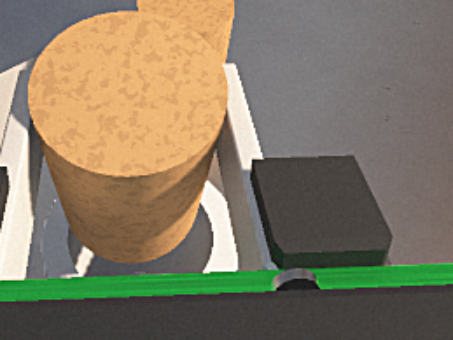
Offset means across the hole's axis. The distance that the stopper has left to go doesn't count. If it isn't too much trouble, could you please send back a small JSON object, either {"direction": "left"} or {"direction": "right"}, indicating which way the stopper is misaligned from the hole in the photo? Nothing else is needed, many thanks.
{"direction": "left"}
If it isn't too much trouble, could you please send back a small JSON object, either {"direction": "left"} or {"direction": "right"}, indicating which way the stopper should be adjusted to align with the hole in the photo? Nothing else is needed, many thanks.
{"direction": "right"}
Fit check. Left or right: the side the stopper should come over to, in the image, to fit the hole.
Right
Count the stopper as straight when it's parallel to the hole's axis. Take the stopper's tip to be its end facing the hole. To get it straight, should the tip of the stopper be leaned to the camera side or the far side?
Lean it 12° to the camera side.
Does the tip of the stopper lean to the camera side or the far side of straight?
It leans to the far side, by 12°.
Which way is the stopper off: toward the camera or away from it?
Away from the camera, 4.6 mm.
